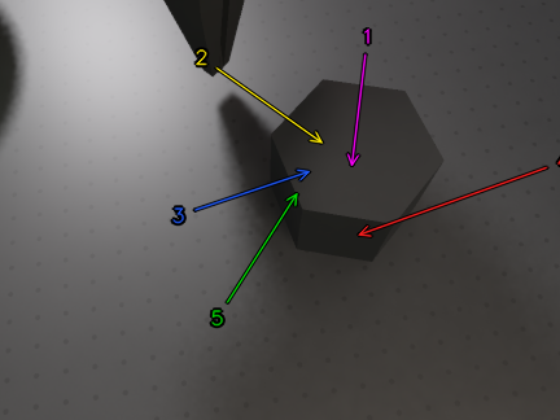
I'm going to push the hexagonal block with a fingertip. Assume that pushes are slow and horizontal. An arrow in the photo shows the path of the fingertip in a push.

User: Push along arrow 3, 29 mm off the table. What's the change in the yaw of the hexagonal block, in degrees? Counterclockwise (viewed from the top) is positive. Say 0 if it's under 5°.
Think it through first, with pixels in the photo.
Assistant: The push goes from (195, 209) to (308, 171).
In the photo, it goes mostly right.
The center of mass is at (348, 173). Projected to the push's height, it's at (353, 156).
The push's line passes through the center of mass.
Pushing right, through the center of mass, slides it with almost no turn.
Answer: 0
